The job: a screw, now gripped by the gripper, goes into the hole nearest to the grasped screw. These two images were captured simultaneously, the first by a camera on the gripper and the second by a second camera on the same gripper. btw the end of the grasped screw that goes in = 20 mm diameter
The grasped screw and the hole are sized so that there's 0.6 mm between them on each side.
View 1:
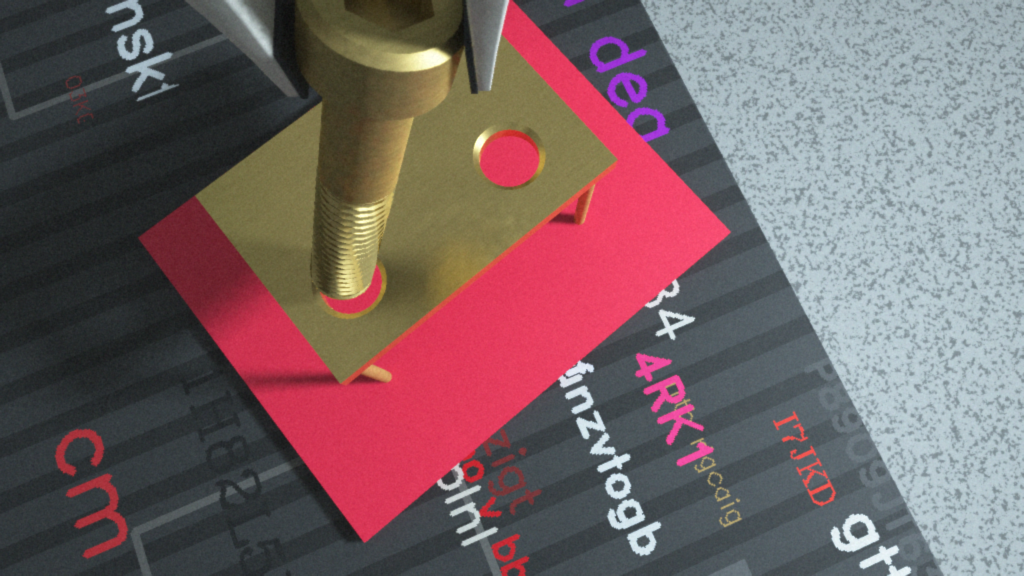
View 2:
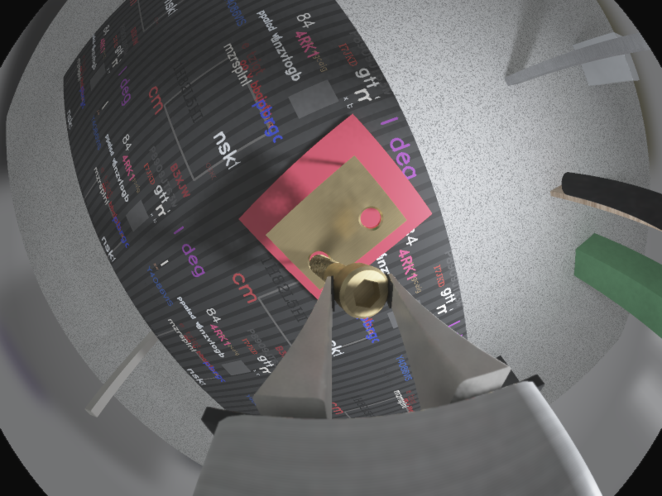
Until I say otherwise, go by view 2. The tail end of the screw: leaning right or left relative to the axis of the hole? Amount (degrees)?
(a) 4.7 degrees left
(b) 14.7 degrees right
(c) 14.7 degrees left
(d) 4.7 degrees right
b

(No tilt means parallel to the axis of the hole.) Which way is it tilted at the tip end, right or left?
left

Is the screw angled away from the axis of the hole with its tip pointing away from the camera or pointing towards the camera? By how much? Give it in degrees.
16.3 degrees away

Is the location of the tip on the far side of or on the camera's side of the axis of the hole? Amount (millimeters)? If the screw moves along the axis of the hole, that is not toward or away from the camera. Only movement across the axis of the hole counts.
1 mm to the camera's side

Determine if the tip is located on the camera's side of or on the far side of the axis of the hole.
Camera's side
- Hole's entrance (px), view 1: [349, 281]
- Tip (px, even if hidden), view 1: [341, 273]
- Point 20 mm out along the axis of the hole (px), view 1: [332, 267]
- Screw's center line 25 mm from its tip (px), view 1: [347, 236]
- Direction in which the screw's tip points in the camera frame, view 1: [-0.29, 0.41, 0.87]
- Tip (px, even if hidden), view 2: [318, 263]
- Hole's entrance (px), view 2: [319, 261]
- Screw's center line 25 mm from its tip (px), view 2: [324, 267]
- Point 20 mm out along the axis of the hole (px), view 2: [318, 269]
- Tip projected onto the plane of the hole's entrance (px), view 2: [318, 260]
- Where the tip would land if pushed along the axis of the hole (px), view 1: [347, 279]

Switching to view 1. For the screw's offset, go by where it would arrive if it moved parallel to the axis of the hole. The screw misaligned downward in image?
No

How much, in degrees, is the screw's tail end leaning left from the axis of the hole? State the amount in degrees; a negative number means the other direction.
-17.5

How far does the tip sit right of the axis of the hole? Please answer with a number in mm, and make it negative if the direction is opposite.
0
